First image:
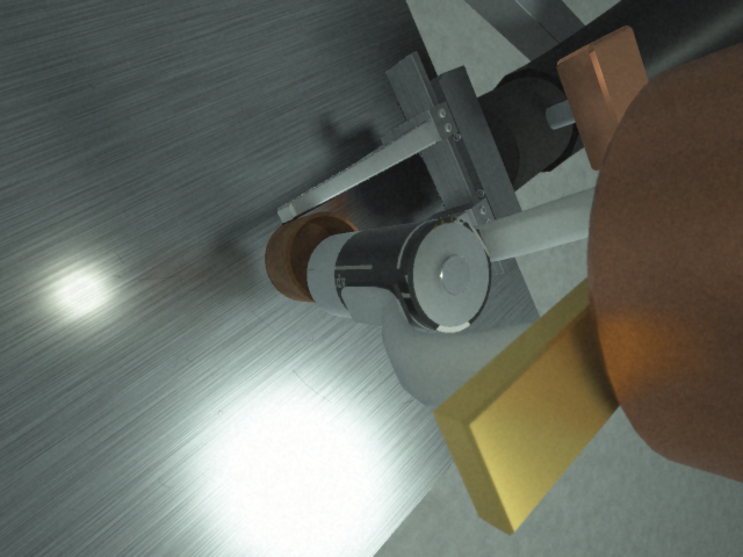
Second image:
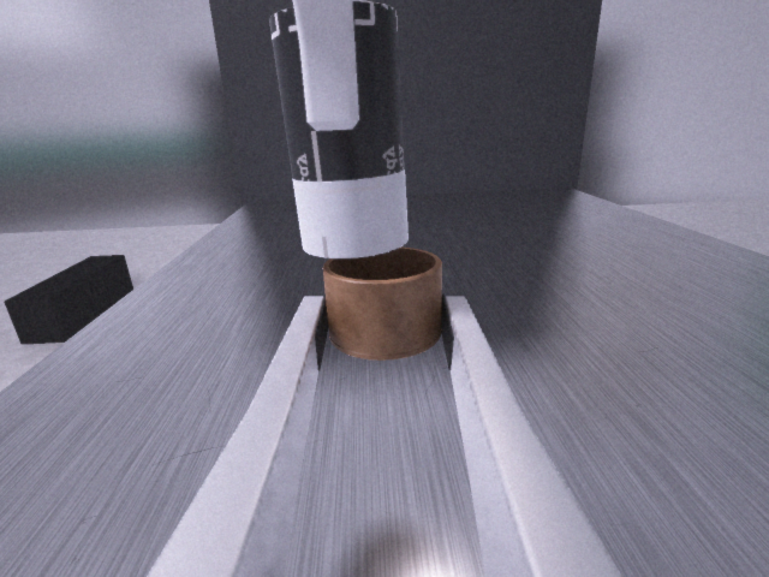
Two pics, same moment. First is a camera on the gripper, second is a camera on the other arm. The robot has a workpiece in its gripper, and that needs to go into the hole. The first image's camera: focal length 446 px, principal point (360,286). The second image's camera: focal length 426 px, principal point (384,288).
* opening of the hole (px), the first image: (328,257)
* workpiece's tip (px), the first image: (343,275)
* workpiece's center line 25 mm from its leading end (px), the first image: (379,275)
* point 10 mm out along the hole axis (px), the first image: (340,256)
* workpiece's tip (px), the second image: (355,242)
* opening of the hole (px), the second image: (382,262)
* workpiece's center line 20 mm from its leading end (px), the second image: (349,177)
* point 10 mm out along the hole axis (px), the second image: (380,231)
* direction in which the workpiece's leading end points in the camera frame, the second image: [0.07, 0.92, 0.37]
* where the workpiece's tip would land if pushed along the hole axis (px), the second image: (357,262)
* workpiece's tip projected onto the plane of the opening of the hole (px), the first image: (336,275)
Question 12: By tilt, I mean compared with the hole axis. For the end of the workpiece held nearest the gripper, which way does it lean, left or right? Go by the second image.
left
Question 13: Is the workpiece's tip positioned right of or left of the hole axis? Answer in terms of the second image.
left
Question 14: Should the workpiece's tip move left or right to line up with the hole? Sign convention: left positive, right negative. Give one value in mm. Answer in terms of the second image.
-7.9
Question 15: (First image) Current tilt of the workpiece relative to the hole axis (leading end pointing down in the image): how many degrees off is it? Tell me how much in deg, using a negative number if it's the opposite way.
-1
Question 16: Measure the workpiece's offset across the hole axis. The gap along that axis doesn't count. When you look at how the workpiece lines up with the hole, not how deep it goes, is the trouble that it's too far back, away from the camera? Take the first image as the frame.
Yes
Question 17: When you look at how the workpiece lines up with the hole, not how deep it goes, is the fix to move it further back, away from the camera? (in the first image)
No
